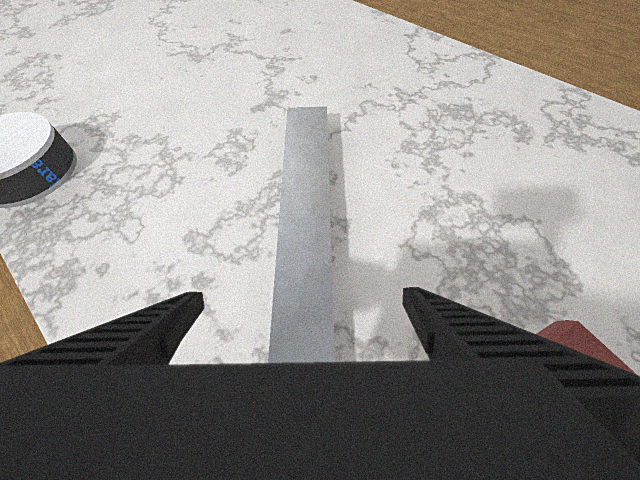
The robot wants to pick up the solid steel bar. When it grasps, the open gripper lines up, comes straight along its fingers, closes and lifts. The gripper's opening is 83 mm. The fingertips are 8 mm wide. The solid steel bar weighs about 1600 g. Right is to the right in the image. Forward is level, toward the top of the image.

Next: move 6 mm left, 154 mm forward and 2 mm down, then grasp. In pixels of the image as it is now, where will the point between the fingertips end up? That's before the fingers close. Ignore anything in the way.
(300, 86)

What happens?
The fingers miss it, and close on air.

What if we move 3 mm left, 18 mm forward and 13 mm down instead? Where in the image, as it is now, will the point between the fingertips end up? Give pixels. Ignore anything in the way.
(299, 273)

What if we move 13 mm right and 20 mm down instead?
(332, 314)

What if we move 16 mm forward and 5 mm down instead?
(304, 268)

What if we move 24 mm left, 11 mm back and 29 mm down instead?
(256, 343)

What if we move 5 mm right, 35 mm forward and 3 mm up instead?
(314, 224)

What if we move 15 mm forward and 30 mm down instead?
(306, 293)

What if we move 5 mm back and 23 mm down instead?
(305, 326)

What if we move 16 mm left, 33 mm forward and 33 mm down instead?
(280, 265)
